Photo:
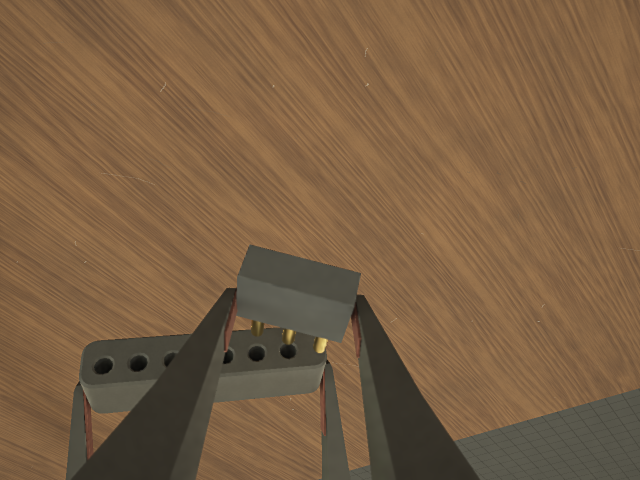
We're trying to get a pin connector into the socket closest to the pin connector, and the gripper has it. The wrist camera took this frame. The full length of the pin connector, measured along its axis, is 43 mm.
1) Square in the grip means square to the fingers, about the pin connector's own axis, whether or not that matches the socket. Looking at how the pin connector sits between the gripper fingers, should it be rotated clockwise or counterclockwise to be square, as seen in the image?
Counterclockwise
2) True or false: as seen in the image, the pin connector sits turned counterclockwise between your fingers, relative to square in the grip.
False
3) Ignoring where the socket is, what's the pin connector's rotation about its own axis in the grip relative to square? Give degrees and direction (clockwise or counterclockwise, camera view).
11° clockwise
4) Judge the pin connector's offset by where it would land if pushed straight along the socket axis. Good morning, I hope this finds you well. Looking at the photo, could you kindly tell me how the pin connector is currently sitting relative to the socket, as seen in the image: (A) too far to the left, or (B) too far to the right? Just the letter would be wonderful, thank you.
B
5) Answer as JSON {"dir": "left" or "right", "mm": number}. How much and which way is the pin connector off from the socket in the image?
{"dir": "right", "mm": 11.0}
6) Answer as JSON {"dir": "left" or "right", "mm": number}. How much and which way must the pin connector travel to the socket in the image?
{"dir": "left", "mm": 11.0}
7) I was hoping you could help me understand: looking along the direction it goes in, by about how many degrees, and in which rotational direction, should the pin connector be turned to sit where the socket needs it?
21° counterclockwise
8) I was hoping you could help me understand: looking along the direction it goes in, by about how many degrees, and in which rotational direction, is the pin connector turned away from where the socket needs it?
21° clockwise
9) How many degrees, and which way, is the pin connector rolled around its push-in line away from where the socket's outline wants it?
21° clockwise.
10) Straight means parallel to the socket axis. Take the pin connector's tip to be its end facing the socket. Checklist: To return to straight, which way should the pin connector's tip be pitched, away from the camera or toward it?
The tip should be pitched 3° toward the camera.
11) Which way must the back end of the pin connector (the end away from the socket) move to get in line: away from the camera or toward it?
Away from the camera
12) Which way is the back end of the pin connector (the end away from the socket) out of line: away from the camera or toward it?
Toward it
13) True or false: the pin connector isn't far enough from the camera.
False
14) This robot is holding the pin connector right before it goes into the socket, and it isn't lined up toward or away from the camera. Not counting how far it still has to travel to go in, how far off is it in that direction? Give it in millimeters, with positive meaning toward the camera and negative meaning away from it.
-2.7 mm
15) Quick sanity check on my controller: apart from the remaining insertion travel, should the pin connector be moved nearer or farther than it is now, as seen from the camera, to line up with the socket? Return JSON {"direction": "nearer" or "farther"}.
{"direction": "nearer"}
